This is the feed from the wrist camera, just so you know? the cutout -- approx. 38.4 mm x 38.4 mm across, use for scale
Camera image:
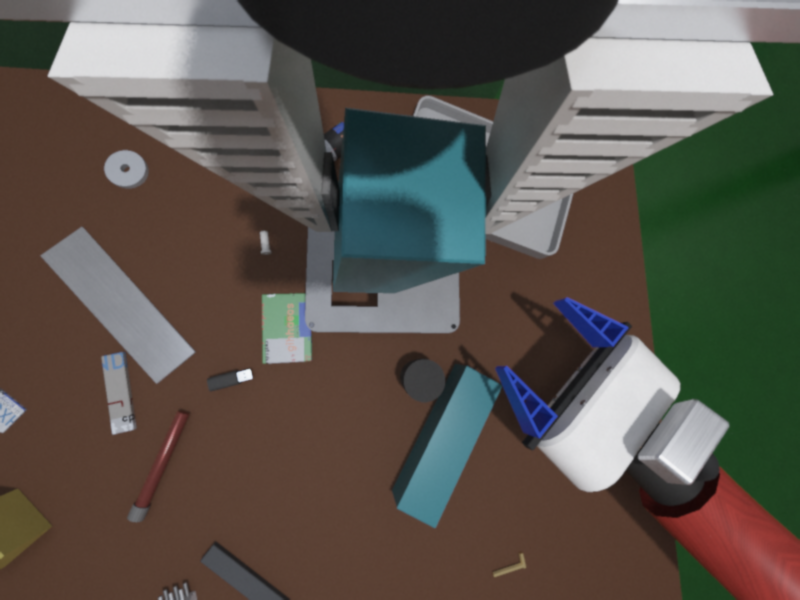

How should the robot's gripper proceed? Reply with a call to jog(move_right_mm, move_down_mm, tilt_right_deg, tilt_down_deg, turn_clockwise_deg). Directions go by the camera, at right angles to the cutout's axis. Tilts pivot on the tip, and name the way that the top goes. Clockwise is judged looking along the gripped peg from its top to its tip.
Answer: jog(-4.3, 0.9, -3, -4, 0)
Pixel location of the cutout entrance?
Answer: [355, 283]
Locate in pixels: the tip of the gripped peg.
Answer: [364, 262]
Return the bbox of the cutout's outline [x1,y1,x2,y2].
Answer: [330, 260, 378, 307]
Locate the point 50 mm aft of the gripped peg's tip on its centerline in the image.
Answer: [375, 247]
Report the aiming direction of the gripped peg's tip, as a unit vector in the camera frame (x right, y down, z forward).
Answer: [-0.19, 0.04, 0.98]
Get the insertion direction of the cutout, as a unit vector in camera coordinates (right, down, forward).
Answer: [-0.14, 0.12, 0.98]
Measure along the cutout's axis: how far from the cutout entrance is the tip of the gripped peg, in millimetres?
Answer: Can't tell exactly when looking along the axis: about 53 to 85 mm. A side view would help.
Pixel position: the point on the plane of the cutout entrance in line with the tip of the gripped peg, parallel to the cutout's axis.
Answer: [360, 282]
